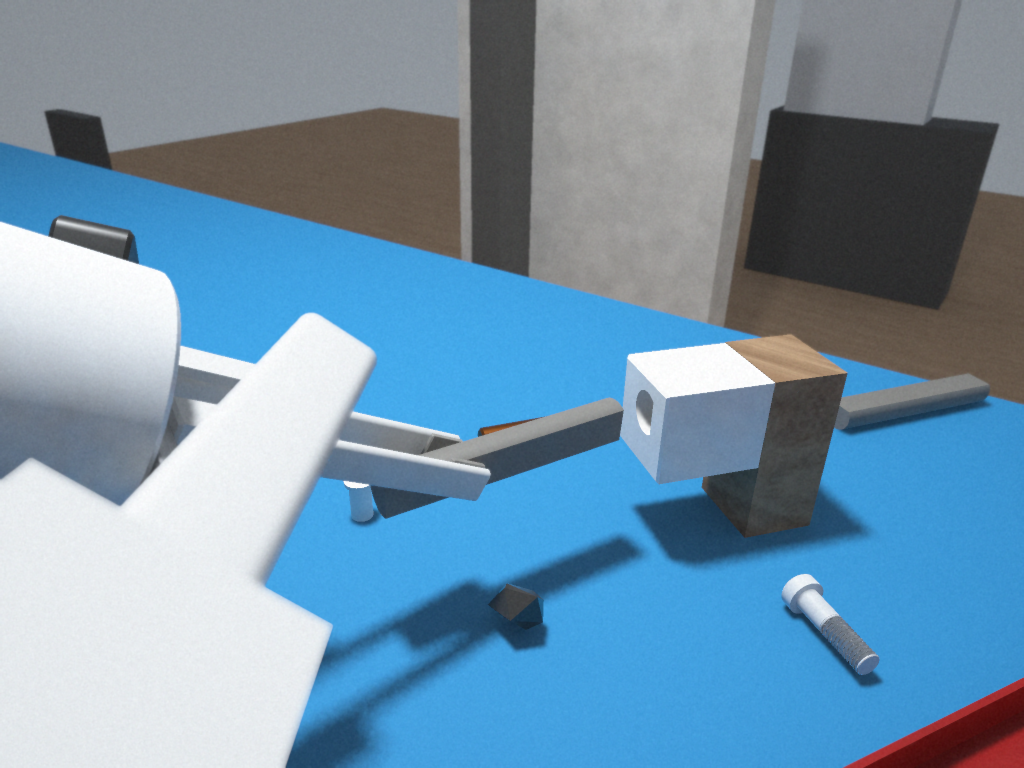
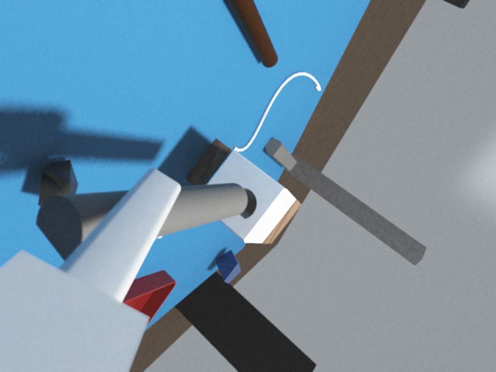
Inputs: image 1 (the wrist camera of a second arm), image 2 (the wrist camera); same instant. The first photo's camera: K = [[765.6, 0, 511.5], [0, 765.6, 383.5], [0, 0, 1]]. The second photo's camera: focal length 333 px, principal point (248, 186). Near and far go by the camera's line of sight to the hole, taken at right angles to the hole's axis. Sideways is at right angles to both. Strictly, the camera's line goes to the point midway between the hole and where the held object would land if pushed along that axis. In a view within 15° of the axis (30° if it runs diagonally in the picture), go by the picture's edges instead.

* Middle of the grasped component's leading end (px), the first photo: (613, 418)
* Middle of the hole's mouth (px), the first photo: (645, 412)
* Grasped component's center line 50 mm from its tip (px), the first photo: (510, 451)
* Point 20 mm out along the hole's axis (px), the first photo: (601, 418)
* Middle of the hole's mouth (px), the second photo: (241, 203)
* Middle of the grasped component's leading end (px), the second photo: (232, 199)
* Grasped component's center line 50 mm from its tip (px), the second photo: (178, 208)
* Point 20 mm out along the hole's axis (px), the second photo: (230, 199)
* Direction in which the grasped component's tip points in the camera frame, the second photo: [0.41, -0.04, 0.91]
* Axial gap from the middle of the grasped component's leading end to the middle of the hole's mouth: 14.4 mm
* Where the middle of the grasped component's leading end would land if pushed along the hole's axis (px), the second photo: (239, 202)
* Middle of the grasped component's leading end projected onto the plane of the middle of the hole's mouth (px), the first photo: (645, 414)

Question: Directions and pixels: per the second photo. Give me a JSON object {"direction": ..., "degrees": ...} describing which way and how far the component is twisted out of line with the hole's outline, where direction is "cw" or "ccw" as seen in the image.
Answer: {"direction": "cw", "degrees": 4}

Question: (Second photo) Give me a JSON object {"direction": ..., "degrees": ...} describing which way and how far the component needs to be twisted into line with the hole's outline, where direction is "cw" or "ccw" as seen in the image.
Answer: {"direction": "ccw", "degrees": 4}

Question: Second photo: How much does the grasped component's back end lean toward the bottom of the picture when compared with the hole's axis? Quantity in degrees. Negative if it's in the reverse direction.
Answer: 14

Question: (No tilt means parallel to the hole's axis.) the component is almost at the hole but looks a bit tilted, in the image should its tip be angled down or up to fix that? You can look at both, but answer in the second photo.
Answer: its tip should be angled down.

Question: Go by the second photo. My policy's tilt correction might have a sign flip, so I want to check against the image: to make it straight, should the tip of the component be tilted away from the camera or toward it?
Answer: The tip should be tilted away from the camera.

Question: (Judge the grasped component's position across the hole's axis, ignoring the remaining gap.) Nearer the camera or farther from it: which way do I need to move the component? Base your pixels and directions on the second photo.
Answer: Nearer the camera.

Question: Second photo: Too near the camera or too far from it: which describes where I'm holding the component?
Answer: Too far from it.

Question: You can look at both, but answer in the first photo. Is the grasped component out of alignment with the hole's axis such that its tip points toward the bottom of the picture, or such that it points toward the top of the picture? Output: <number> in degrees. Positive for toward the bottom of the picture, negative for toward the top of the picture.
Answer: -8

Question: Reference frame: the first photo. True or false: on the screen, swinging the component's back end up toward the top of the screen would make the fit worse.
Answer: False

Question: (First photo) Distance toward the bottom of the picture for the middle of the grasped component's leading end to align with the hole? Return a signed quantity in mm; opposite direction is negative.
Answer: -0.9

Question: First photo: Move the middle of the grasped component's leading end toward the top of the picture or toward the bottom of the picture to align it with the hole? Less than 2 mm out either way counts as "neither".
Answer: neither
